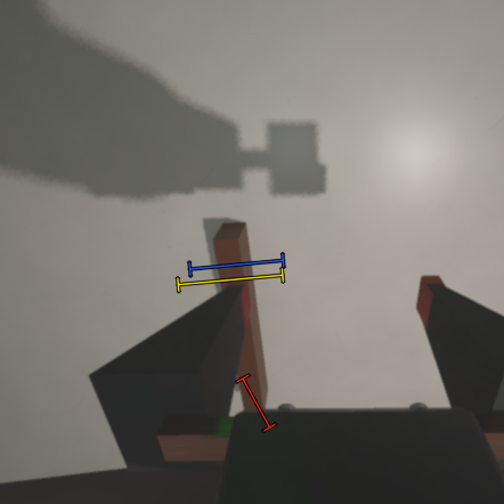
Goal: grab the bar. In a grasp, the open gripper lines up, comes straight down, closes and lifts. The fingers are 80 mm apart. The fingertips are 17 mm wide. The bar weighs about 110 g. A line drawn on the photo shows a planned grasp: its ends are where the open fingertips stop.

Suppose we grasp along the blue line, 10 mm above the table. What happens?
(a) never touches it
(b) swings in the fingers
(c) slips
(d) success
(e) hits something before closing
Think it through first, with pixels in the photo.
Open fingertips: [189, 269] and [283, 260]
Way in: clear.
The fingers overlap it by 20 mm from their tips.
Width at the pads: 20 mm
Once gripped, the pads press on it head-on.
Weight: about 110 g
Center of mass: [245, 328], 66 mm horizontally from the middle of where it's gripped
The pads can hold that.
Answer: d
